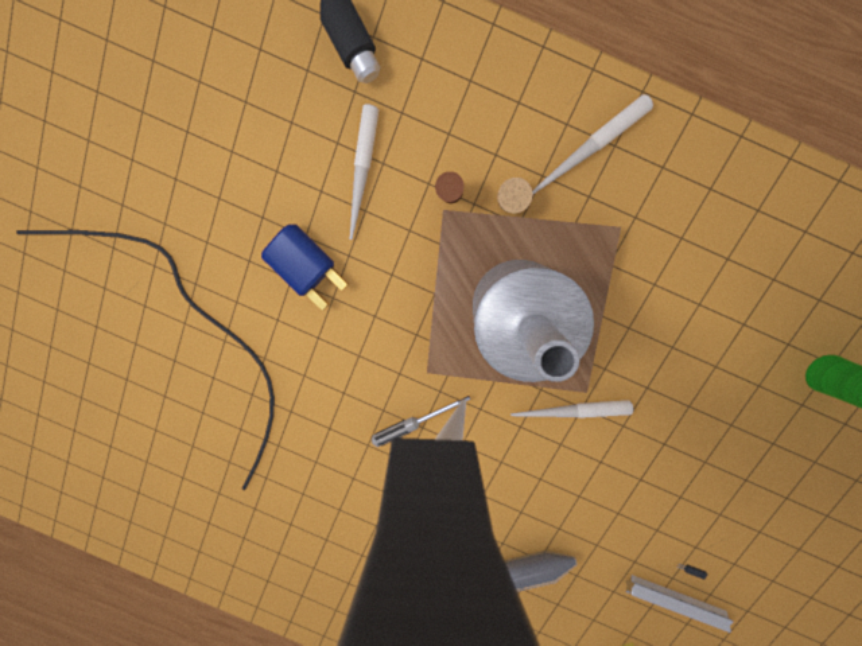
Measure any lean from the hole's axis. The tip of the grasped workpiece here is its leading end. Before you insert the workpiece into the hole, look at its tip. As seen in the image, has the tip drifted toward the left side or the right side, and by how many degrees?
The right side, 4 degrees
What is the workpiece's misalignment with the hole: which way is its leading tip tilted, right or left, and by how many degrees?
Right, 4 degrees
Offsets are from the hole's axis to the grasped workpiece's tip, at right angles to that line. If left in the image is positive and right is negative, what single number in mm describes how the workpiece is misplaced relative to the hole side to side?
+40.4 mm
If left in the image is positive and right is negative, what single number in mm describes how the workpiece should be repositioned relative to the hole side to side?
-40.4 mm
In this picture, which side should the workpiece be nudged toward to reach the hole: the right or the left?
It should be nudged toward the right.
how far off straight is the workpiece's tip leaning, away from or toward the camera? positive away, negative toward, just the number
+8°
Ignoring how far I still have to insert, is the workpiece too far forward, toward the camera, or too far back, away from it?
It's too far back.
